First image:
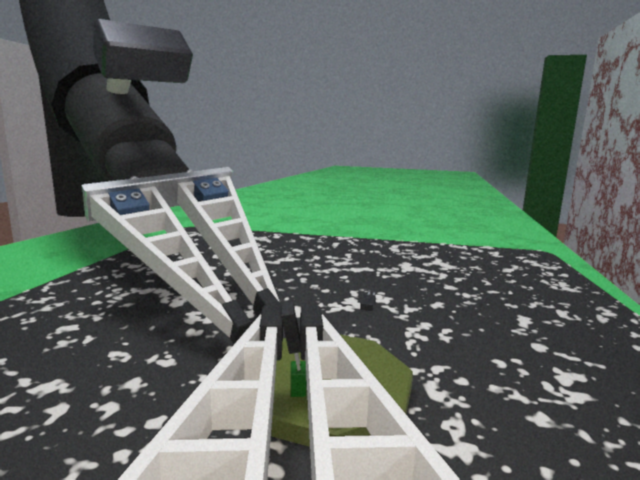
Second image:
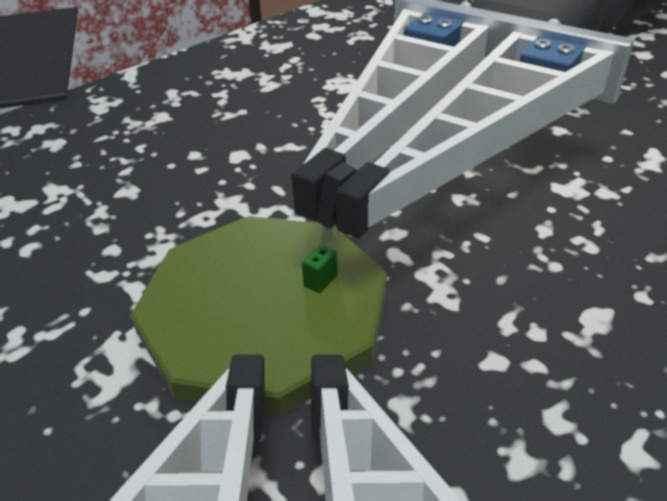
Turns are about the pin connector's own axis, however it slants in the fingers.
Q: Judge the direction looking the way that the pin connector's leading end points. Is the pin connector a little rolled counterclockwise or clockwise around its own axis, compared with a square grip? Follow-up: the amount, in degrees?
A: Counterclockwise, 1°
